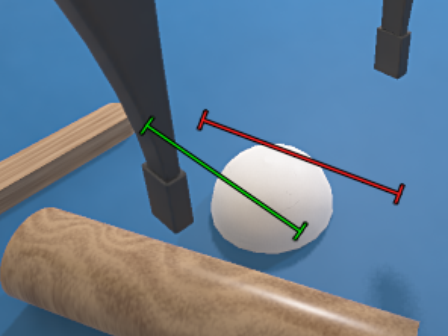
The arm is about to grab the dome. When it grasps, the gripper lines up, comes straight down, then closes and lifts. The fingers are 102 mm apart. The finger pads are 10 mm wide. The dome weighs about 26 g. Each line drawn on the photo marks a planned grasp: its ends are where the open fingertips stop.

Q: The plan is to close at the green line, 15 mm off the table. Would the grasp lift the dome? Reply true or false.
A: false
